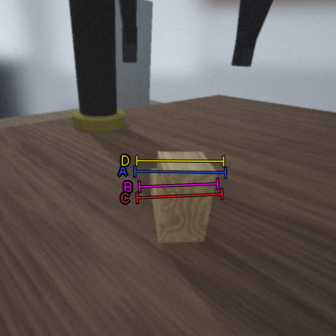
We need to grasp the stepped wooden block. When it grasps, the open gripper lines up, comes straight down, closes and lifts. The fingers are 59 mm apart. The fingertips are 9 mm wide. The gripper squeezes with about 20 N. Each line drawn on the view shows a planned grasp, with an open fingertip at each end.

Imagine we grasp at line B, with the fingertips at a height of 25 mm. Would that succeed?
Yes
